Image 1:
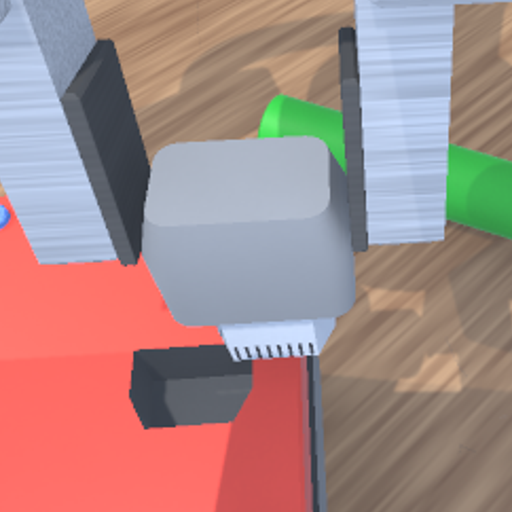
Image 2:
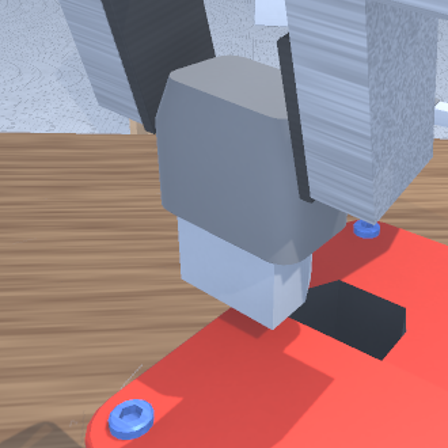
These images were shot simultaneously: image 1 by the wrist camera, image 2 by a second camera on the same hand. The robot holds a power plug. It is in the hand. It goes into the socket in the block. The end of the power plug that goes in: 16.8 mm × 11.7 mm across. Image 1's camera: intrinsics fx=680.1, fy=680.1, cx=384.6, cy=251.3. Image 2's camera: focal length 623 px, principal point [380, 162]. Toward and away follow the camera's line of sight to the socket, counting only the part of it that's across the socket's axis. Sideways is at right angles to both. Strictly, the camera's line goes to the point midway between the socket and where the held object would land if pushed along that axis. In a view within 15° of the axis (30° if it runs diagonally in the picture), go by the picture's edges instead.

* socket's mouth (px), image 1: [191, 384]
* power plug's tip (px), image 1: [277, 322]
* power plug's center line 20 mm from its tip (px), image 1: [255, 239]
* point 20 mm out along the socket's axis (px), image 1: [158, 319]
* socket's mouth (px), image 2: [351, 313]
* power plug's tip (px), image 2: [253, 283]
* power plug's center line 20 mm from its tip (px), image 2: [254, 162]
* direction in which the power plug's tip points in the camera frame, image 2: [-0.10, 0.87, 0.48]
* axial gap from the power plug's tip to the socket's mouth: 4.0 mm
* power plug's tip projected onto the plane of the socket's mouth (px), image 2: [253, 305]
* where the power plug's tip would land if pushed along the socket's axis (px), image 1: [280, 334]
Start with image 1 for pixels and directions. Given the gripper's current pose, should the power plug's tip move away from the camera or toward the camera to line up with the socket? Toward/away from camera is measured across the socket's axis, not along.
toward
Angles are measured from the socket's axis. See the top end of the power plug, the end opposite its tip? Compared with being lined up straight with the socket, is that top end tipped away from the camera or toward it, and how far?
Away from the camera, 4 degrees.
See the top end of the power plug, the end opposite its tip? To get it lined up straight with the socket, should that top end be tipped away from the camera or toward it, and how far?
Toward the camera, 4 degrees.
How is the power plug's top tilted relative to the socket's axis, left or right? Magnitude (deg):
left, 1°
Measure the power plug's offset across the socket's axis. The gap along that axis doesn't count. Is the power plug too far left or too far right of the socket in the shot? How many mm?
Right, 14.2 mm
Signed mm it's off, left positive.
-14.2 mm
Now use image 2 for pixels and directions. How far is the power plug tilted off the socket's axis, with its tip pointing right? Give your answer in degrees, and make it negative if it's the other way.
0
